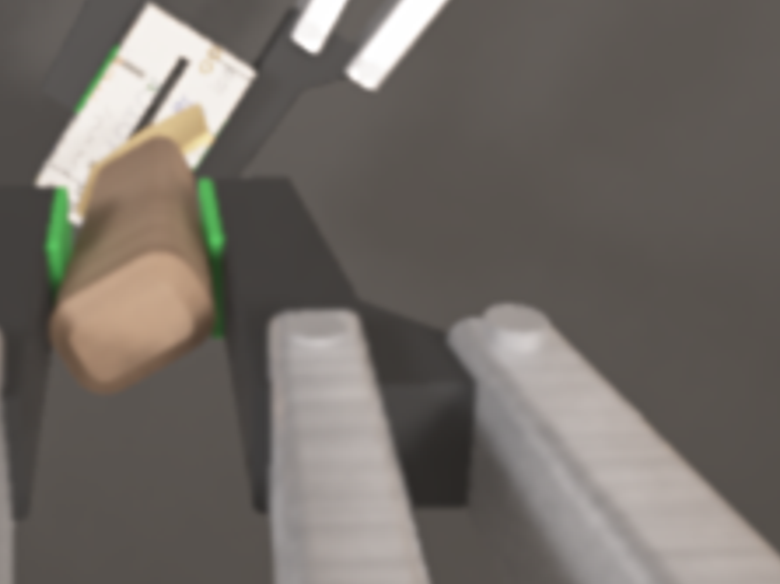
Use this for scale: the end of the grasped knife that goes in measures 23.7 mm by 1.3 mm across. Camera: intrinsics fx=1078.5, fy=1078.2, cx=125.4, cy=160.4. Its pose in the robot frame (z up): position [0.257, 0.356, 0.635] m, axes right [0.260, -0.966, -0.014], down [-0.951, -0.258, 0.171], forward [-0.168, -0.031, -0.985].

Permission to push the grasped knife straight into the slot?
Not yet. Turn the grasped knife 26° anticlockwise, as seen from its tail end. Move the grasped knife 1.5 mm to the right and 2.0 mm toward the top of the picture. Then slide it straight in.
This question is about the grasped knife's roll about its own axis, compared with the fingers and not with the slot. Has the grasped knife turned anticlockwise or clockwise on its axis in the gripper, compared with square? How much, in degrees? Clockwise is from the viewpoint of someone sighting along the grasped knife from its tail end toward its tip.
29° anticlockwise
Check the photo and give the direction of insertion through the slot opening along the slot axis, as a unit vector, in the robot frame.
[0.00, 0.01, -1.00]
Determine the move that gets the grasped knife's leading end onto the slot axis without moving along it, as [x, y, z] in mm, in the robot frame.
[2.3, -0.9, 0.0]
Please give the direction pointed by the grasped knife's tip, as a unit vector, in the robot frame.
[0.01, -0.01, -1.00]
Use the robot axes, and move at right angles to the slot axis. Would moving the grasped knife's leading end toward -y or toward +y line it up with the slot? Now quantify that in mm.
0.9 mm -y
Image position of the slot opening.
(153, 109)
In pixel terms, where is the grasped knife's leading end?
(147, 130)
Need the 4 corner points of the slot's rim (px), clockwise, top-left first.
(180, 53), (192, 61), (127, 163), (115, 156)
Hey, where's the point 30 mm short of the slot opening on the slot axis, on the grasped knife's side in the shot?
(156, 130)
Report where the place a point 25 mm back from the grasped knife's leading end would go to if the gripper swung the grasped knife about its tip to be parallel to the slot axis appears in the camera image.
(148, 151)
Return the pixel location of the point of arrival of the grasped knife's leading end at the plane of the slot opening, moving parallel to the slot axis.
(146, 118)
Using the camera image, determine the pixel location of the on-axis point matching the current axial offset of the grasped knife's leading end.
(154, 120)
